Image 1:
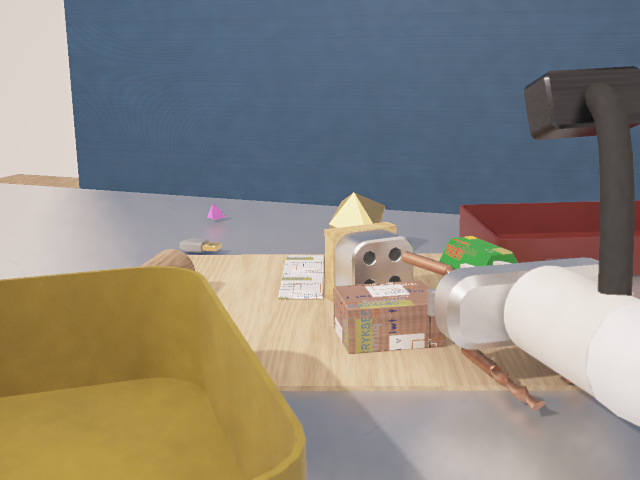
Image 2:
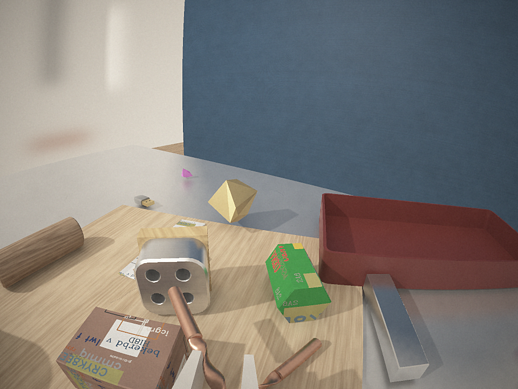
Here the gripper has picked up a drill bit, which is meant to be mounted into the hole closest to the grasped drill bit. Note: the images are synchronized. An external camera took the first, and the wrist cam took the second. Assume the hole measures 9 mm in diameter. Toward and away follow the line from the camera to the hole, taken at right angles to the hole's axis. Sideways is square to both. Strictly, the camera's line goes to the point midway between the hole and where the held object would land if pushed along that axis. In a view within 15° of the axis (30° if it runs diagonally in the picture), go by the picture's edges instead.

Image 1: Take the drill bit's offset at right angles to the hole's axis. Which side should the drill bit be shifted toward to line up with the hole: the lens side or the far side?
the far side
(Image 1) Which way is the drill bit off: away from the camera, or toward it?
toward
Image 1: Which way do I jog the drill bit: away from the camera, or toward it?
away
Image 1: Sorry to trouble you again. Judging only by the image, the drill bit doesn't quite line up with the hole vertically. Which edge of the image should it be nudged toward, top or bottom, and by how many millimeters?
Bottom, 1 mm
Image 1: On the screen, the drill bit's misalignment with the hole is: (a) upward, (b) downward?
(a) upward
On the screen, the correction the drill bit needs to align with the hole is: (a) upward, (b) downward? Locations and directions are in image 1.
(b) downward
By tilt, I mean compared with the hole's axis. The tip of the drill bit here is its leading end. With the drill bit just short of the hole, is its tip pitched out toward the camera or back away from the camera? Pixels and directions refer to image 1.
Out toward the camera
